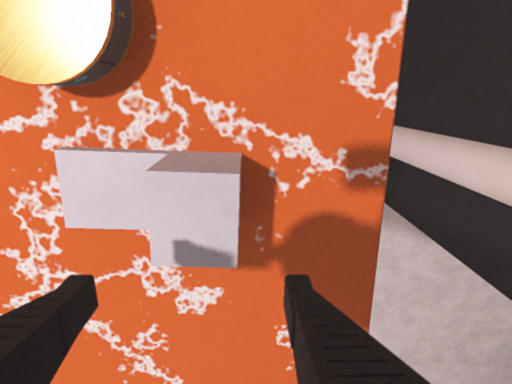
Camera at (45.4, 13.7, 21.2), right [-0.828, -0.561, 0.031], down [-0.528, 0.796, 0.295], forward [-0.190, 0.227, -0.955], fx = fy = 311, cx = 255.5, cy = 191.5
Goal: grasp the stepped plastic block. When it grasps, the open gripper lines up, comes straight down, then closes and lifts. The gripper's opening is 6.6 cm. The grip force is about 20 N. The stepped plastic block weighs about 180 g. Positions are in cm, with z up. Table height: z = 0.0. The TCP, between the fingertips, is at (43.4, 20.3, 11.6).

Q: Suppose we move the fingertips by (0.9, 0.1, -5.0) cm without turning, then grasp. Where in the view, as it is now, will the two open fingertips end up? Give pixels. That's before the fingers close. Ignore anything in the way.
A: (125, 225) and (257, 226)

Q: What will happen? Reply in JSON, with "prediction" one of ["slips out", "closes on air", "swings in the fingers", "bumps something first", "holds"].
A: {"prediction": "closes on air"}

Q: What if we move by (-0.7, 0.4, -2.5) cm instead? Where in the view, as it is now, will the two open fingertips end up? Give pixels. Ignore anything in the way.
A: (134, 270) and (285, 270)

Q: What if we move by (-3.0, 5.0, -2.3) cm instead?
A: (130, 368) and (268, 366)

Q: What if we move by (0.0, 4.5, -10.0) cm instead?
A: (134, 251) and (229, 251)

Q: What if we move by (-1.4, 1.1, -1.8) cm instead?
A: (134, 300) and (289, 299)

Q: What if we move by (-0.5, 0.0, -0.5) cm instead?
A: (114, 289) and (292, 289)

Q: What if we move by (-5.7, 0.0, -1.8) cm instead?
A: (235, 326) and (381, 325)
